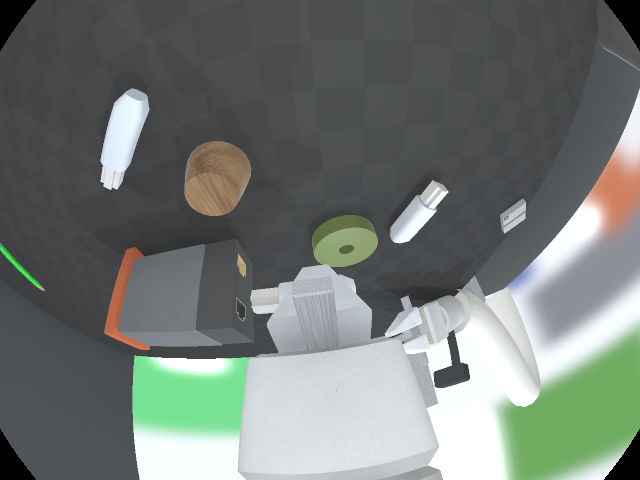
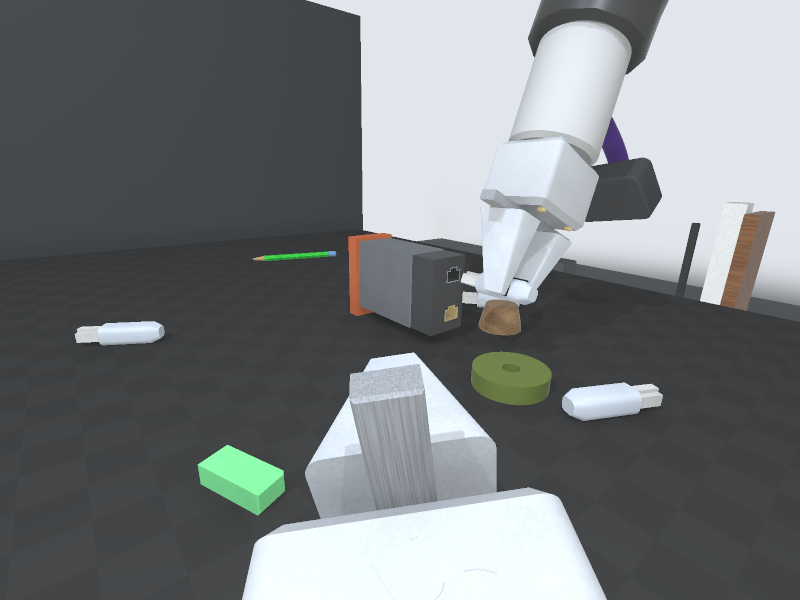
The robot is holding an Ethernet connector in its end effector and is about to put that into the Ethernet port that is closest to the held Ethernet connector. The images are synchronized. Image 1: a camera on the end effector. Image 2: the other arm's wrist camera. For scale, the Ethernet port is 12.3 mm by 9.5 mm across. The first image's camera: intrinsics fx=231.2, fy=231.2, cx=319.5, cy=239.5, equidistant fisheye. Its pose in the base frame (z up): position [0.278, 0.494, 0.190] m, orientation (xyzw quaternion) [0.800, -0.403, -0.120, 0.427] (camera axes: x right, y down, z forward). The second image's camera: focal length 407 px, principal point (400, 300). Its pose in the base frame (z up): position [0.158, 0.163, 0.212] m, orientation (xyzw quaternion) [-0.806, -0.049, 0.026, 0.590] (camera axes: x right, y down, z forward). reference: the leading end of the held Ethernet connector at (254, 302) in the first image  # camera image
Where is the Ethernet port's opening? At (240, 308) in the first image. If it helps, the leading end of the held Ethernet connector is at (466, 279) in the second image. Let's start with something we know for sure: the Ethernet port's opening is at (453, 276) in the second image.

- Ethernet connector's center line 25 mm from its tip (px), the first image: (300, 297)
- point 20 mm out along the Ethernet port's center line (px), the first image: (275, 304)
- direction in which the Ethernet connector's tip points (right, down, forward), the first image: [-0.99, 0.14, -0.02]
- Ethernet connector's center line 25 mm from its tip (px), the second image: (495, 286)
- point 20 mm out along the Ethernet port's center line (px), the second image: (475, 282)
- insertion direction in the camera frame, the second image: [-0.64, -0.24, 0.73]
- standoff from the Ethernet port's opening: 9 mm
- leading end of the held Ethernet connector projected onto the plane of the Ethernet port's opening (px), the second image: (457, 276)
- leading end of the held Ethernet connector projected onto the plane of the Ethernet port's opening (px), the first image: (238, 304)
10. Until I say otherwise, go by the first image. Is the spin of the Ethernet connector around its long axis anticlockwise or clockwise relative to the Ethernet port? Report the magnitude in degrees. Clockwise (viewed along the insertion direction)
22.7° clockwise
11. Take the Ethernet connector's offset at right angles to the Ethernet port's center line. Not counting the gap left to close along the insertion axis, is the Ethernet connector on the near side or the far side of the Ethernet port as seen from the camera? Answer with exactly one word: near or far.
near
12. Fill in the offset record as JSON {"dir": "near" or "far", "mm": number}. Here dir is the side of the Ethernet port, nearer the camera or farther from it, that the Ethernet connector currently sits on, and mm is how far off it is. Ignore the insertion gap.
{"dir": "near", "mm": 3}
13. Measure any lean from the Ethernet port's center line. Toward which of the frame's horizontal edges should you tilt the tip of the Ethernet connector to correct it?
Toward the bottom edge
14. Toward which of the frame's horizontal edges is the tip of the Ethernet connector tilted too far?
Toward the top edge
